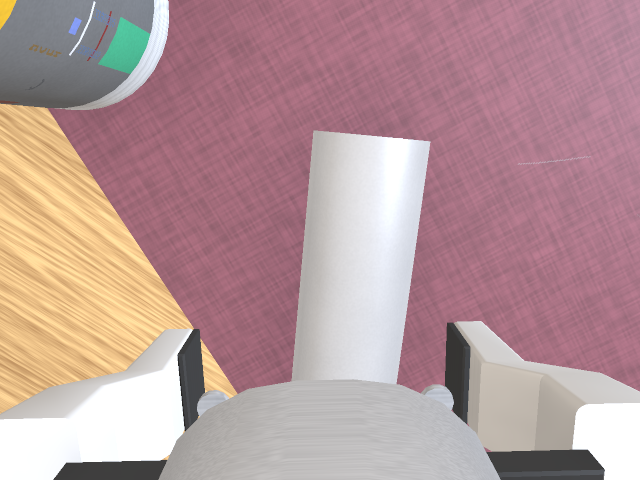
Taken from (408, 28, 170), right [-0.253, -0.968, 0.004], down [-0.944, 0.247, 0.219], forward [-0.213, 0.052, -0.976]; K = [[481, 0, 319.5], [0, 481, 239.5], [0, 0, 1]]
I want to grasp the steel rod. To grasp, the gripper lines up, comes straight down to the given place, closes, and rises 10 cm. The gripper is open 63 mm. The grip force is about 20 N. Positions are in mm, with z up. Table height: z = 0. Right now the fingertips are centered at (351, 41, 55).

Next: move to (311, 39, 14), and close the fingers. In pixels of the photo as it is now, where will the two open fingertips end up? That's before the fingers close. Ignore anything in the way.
(267, 406) and (442, 402)

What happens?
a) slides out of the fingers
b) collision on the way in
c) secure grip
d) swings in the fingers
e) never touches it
d
